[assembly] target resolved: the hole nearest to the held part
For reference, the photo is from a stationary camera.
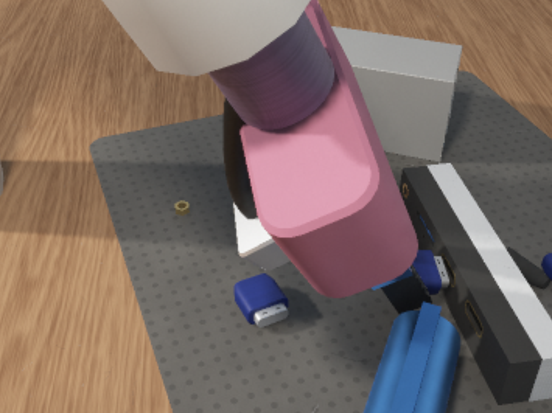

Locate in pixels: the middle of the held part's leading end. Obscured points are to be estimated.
[443, 271]
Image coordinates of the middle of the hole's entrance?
[447, 270]
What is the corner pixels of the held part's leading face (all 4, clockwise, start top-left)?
[440, 253], [450, 282], [446, 289], [436, 261]
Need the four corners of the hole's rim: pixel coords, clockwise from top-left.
[442, 253], [455, 277], [453, 287], [440, 263]
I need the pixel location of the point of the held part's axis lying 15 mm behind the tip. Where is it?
[419, 272]
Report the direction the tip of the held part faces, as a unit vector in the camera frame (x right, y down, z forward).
[0.99, 0.00, 0.16]
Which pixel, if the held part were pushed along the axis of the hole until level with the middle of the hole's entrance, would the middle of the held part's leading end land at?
[448, 271]
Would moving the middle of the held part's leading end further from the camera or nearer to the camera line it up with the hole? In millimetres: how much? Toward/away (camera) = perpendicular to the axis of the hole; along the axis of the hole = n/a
Hard to tell from this view: somewhere between 2.0 mm nearer and 9.0 mm further. I'd look again from closer, or from another side.
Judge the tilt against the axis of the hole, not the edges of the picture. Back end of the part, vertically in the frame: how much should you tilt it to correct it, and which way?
5°, down
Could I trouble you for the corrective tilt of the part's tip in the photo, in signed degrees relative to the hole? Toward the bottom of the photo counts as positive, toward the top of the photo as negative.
-5°
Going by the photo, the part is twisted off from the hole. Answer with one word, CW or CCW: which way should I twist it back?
CCW
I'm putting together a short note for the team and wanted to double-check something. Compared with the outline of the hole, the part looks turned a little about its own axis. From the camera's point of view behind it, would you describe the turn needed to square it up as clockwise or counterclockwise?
Counterclockwise
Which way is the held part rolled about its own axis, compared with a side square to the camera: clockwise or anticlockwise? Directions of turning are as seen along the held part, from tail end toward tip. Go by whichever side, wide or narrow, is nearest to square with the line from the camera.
anticlockwise
